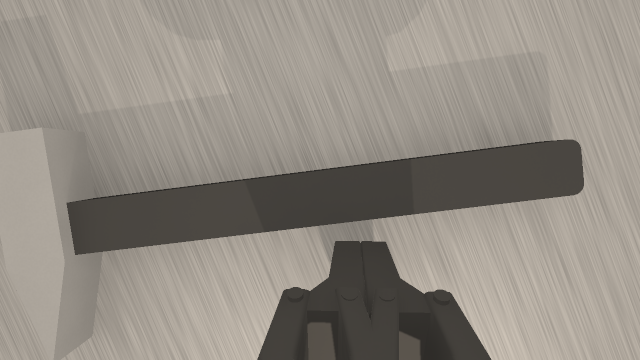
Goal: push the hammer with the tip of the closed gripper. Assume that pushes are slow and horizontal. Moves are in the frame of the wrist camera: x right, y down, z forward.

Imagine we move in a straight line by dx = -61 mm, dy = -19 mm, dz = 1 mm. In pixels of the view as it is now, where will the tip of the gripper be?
(194, 215)

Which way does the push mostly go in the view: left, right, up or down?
left

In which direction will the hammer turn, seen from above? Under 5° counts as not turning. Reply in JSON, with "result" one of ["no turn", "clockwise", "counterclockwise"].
{"result": "counterclockwise"}

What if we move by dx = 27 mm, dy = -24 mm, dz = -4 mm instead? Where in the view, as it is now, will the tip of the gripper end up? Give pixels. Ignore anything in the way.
(437, 202)

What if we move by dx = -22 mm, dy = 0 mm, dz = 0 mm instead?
(300, 267)
